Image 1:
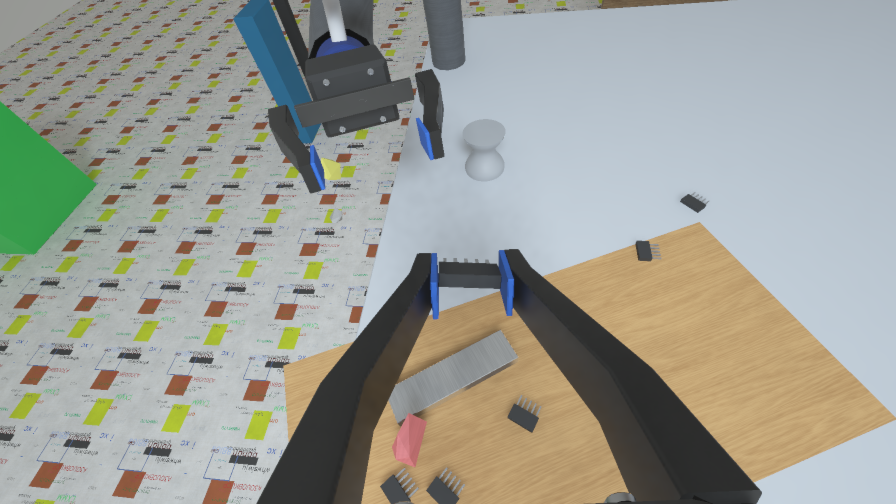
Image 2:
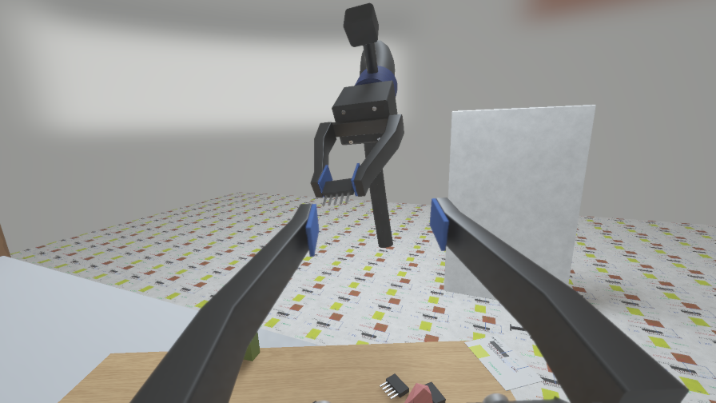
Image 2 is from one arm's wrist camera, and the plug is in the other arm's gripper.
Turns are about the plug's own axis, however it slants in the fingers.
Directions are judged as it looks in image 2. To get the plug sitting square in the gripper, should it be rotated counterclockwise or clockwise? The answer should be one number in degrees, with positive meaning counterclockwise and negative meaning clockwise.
-5
